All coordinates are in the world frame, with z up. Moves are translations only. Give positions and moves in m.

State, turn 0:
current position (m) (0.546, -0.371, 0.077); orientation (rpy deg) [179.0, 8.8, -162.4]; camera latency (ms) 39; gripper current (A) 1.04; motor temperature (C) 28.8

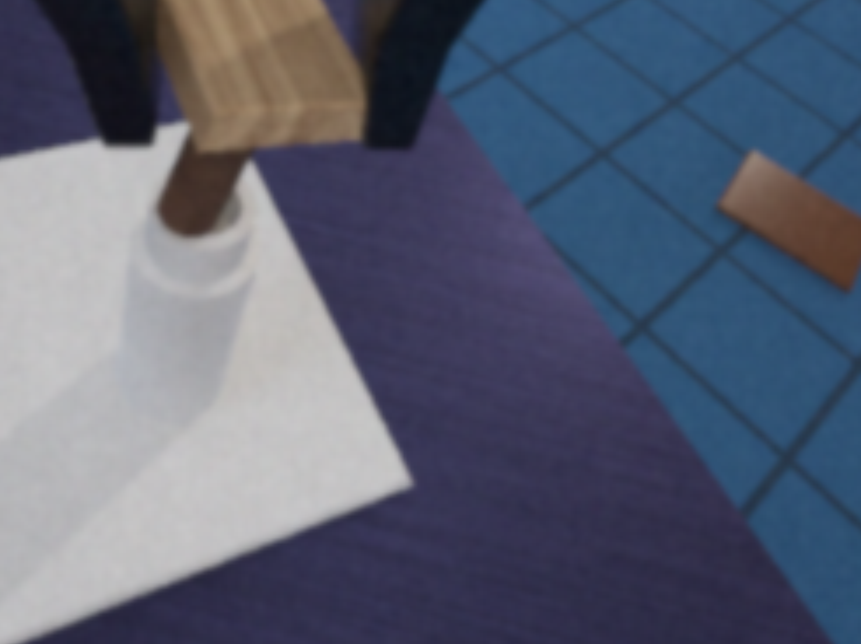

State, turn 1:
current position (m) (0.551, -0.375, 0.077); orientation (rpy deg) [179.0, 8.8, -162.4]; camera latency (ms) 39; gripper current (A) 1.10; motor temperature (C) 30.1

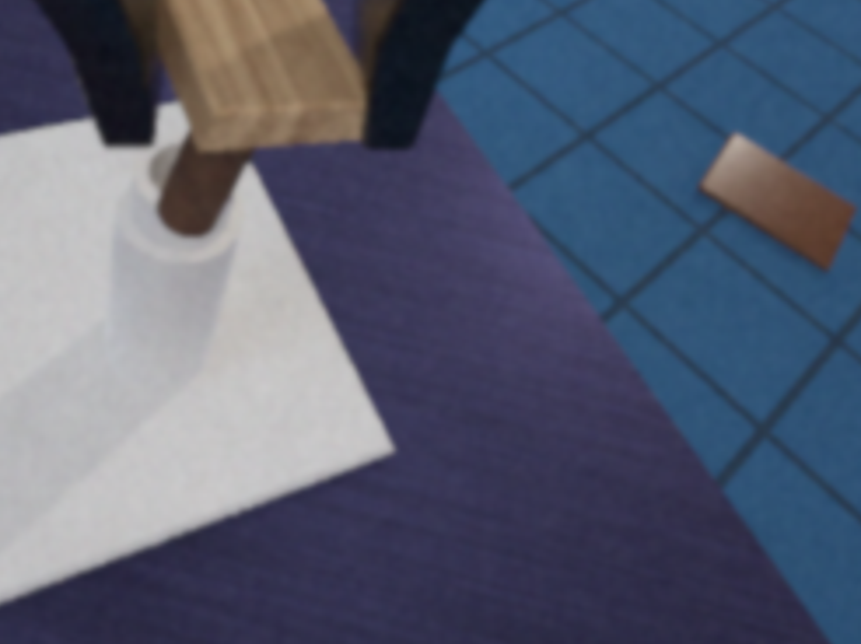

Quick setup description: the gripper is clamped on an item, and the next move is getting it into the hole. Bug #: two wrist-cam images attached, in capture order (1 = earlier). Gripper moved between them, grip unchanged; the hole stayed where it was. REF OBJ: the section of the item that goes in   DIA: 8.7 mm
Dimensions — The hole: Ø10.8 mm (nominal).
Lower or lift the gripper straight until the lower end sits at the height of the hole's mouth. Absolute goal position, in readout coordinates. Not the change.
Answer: (0.551, -0.375, 0.076)
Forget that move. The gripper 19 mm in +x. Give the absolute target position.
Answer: (0.570, -0.375, 0.077)
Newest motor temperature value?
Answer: 30.1 C
